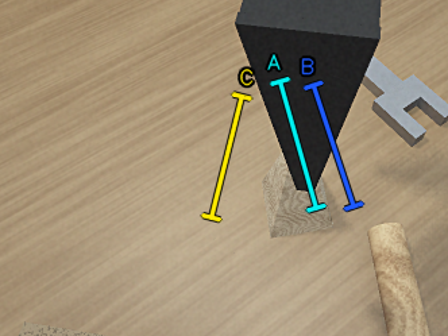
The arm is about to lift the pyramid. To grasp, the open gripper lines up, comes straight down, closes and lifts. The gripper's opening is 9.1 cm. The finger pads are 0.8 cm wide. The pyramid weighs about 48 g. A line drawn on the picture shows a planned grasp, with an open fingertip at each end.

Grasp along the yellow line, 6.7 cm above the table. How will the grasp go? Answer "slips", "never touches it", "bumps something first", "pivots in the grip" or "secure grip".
never touches it
